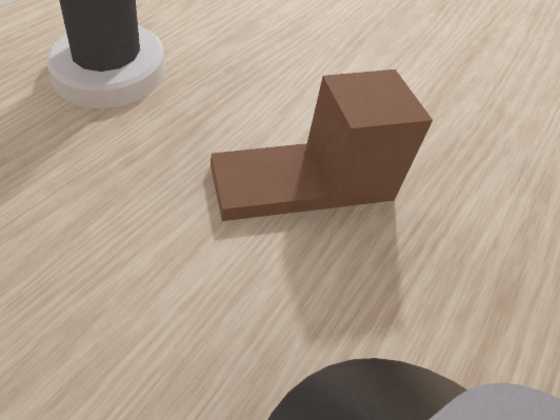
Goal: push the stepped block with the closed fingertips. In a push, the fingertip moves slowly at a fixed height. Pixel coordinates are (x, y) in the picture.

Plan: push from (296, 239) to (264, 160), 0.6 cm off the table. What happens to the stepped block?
It slides, and turns clockwise by about 40° (seen from above).
